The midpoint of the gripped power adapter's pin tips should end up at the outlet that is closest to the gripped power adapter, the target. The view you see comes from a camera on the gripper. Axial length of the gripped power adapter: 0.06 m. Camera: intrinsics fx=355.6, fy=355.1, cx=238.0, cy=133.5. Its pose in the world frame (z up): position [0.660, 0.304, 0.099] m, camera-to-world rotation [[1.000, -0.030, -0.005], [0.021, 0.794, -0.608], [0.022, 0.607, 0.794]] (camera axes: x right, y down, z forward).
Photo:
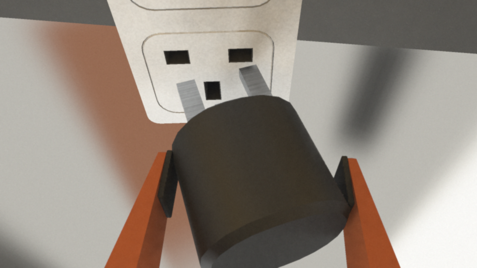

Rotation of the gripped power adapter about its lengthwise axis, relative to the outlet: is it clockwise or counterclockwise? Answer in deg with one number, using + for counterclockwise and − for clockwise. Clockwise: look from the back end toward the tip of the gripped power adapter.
0

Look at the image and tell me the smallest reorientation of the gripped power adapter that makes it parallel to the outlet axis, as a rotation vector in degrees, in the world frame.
[-1, 0, 17]

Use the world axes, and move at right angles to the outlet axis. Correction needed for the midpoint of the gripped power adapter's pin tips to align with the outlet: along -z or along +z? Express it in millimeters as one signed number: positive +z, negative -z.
-4

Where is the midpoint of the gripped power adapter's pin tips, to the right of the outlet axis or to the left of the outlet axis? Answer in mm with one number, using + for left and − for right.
-3

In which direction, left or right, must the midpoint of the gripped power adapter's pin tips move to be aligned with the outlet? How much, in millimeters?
Left, 3 mm

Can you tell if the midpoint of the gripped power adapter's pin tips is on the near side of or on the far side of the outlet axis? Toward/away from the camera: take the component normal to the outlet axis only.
Far side

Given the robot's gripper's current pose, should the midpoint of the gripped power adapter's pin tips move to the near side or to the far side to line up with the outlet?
Near side

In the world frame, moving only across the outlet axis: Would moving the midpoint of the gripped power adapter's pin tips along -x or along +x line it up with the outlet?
-x

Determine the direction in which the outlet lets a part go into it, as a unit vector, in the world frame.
[0.00, -1.00, 0.00]

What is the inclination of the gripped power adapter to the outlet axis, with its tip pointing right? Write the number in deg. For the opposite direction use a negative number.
-17

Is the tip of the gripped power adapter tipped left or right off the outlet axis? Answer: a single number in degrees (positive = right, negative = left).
-17
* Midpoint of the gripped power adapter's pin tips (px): (218, 95)
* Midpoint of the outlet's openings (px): (211, 76)
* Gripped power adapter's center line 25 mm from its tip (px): (240, 149)
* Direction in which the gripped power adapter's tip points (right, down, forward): [-0.31, -0.76, 0.57]
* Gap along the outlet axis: 6 mm
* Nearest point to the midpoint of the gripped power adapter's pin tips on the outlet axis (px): (210, 88)
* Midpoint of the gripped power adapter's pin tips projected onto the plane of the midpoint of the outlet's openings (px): (218, 84)
